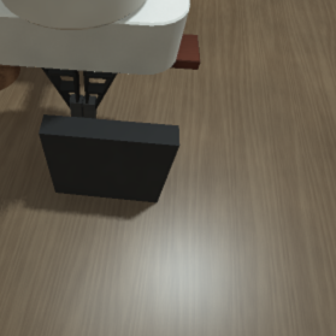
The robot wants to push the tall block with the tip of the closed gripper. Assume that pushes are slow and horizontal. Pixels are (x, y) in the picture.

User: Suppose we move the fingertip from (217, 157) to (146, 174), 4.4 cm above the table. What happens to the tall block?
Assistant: It slides, and turns clockwise by about 10° (seen from above).
